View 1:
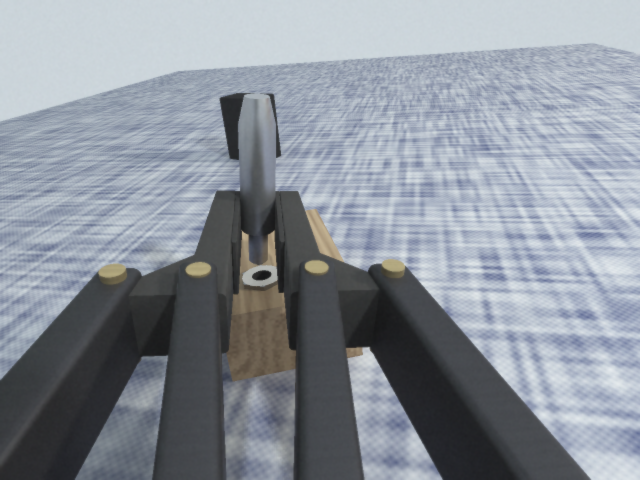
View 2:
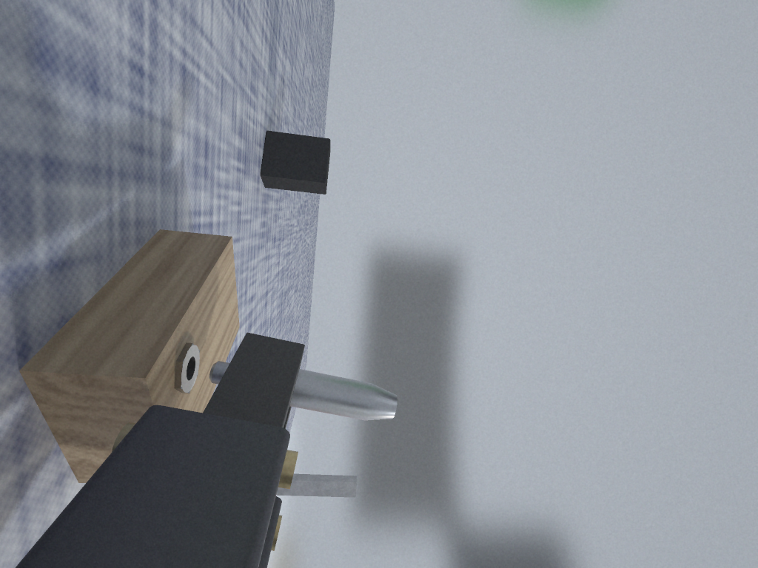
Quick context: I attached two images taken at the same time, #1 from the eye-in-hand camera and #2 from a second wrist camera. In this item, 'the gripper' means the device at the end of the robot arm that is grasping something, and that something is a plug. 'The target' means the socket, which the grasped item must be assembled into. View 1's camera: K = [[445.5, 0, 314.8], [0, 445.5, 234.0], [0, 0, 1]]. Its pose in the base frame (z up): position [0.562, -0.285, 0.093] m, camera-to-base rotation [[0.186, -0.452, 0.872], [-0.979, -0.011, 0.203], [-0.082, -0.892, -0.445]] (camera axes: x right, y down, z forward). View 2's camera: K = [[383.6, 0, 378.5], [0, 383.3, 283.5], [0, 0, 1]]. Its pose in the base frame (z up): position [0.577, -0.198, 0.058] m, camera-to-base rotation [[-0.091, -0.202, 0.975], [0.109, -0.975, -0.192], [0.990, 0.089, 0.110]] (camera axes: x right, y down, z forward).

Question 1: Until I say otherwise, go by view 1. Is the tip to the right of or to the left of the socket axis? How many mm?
Left, 0.3 mm

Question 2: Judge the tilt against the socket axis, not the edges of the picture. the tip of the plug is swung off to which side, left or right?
left

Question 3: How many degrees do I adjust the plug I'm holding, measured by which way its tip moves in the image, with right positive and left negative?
7°

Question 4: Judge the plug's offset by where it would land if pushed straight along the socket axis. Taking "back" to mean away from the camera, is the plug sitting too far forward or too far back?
too far forward

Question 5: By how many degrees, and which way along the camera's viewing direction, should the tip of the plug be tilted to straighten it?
4° toward the camera

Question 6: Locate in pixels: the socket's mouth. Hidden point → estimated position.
[261, 275]

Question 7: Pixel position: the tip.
[258, 261]

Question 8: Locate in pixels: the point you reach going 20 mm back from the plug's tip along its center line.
[257, 198]

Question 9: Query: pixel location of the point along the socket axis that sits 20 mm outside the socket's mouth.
[252, 214]

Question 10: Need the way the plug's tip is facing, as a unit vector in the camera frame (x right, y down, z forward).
[-0.05, 0.88, 0.48]

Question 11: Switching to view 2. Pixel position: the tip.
[212, 371]

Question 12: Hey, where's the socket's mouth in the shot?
[190, 368]

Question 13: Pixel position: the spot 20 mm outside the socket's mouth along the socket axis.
[272, 373]

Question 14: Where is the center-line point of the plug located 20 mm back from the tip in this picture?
[292, 386]

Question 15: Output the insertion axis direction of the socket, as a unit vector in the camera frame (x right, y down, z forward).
[-0.99, -0.09, -0.11]

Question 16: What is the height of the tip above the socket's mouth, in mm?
5.4 mm

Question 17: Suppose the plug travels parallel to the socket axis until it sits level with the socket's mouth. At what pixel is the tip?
[189, 369]

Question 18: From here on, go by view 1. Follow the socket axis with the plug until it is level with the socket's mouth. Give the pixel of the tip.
[260, 276]

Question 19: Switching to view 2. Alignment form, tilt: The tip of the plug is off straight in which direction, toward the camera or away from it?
The tip is off straight by 3° toward the camera.

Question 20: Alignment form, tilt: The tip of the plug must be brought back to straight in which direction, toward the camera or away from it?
The tip must be brought back 3° away from the camera.
